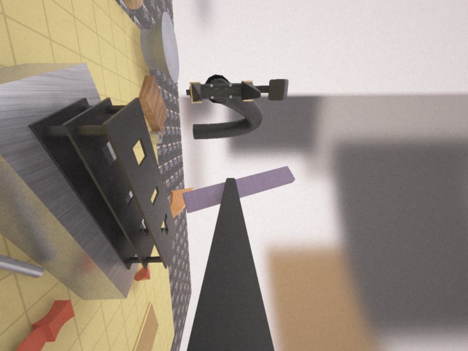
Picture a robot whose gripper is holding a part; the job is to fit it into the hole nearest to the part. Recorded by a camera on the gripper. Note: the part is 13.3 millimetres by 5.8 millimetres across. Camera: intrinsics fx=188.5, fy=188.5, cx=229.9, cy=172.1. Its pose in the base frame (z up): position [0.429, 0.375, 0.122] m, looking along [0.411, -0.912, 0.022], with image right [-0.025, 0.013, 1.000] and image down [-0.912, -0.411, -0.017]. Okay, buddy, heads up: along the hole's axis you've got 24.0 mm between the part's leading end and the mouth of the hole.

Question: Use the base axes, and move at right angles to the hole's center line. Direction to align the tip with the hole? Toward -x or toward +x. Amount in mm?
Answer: 8.3 mm +x
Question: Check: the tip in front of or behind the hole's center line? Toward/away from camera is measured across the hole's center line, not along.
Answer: In front
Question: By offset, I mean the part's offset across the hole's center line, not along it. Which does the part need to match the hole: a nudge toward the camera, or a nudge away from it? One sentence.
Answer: It needs a nudge away from the camera.
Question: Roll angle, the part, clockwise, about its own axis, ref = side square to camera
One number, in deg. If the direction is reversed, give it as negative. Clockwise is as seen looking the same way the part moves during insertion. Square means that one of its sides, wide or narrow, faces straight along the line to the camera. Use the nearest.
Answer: 22
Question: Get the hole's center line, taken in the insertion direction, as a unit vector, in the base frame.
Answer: [0.00, 0.00, -1.00]
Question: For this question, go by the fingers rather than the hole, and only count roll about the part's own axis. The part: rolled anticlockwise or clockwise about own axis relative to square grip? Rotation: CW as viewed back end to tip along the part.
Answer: Anticlockwise
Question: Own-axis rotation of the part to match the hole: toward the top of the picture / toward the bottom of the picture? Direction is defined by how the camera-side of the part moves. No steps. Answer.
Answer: Up
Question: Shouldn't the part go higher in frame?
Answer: Yes
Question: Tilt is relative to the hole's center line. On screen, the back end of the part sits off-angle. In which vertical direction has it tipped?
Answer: Up
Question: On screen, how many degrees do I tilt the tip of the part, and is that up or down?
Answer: 14°, up
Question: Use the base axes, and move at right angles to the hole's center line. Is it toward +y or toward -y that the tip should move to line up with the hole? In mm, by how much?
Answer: 7.6 mm -y
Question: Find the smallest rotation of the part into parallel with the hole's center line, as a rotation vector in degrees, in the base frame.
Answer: [-10, -18, 0]
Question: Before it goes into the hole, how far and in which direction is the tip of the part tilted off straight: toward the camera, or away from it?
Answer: 15° toward the camera
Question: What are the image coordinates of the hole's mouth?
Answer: (155, 195)
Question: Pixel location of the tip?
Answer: (184, 203)
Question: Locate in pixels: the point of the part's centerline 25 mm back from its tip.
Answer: (219, 193)
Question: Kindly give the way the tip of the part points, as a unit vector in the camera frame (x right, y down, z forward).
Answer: [-0.93, 0.23, -0.30]
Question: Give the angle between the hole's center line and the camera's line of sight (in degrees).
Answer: 70
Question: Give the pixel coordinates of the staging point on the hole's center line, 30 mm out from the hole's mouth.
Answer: (196, 194)
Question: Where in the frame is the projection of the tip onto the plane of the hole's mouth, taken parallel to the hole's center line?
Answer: (149, 204)
